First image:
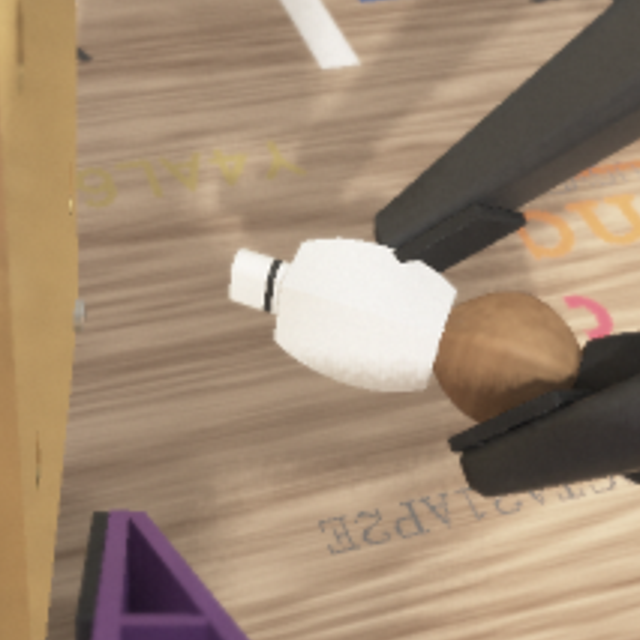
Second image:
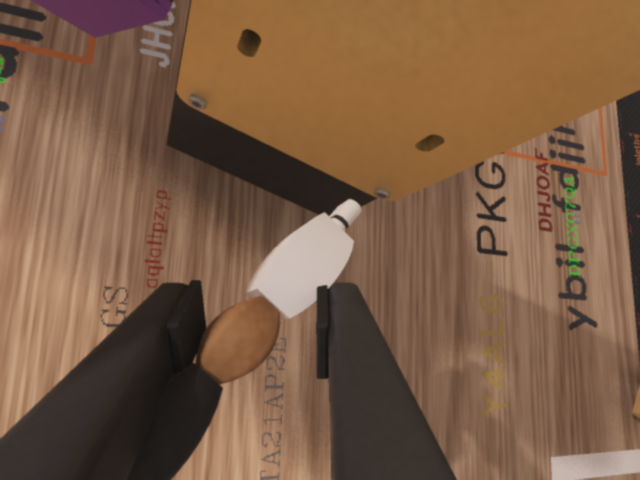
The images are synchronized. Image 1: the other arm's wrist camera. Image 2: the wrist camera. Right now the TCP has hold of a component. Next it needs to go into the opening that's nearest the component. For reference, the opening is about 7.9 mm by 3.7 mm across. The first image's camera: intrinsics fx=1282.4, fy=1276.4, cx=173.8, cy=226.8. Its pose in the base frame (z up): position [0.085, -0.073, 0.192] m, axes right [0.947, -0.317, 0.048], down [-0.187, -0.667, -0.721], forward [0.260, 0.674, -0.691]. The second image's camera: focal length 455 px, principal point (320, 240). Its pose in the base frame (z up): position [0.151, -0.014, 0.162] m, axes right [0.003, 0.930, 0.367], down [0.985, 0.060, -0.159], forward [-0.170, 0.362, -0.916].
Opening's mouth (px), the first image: (69, 188)
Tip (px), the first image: (235, 274)
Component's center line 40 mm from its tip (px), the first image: (577, 383)
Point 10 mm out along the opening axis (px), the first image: (151, 192)
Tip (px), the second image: (349, 208)
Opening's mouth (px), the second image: (429, 143)
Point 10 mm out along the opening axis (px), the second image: (417, 185)
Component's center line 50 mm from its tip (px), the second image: (157, 430)
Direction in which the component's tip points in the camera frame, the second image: [0.61, -0.70, 0.38]
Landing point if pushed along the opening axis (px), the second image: (378, 120)
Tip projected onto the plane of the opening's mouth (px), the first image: (62, 266)
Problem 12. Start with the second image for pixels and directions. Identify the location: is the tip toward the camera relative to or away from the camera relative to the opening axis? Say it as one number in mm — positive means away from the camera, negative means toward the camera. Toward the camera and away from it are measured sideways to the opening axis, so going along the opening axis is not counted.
-3
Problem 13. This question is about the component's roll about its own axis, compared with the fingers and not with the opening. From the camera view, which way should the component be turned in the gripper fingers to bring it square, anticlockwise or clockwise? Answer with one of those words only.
anticlockwise
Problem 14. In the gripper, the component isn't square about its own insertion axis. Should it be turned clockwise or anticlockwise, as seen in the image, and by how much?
anticlockwise, 26°
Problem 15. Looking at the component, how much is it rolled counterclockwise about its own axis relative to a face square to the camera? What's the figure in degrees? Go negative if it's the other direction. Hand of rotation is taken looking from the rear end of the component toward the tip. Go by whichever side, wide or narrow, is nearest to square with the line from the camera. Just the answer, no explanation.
-8
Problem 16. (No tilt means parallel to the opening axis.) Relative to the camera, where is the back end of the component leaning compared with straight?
Toward the camera
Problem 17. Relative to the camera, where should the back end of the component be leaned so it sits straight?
Away from the camera
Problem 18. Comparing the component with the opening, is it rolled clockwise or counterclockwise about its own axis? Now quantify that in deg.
Counterclockwise, 2°
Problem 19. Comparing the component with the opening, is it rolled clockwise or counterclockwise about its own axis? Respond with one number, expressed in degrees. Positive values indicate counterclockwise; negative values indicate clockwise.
2
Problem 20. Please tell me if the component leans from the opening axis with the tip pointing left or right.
Right
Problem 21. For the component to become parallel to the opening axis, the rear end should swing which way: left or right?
Right
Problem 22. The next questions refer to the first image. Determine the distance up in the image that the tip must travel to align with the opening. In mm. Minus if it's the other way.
9
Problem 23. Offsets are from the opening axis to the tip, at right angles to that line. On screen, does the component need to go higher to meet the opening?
Yes
